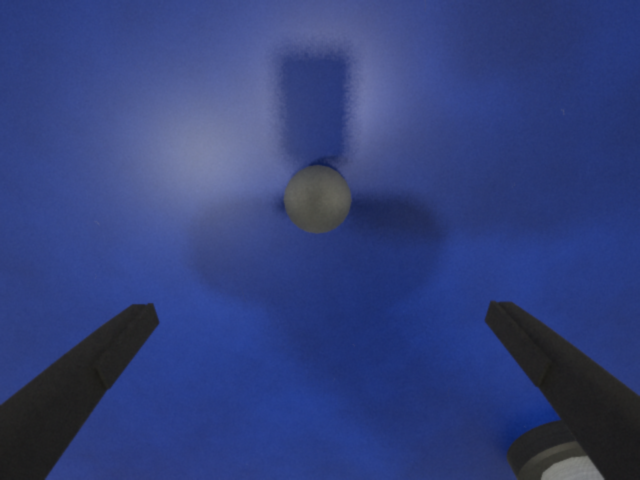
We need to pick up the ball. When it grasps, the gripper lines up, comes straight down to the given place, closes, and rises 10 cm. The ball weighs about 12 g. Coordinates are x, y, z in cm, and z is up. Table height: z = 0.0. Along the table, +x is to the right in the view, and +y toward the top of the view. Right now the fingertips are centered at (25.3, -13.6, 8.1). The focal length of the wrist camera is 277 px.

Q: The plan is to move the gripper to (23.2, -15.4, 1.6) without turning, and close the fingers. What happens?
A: The fingers miss it, and close on air.

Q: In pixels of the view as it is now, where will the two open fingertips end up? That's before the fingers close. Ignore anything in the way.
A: (187, 261) and (377, 260)
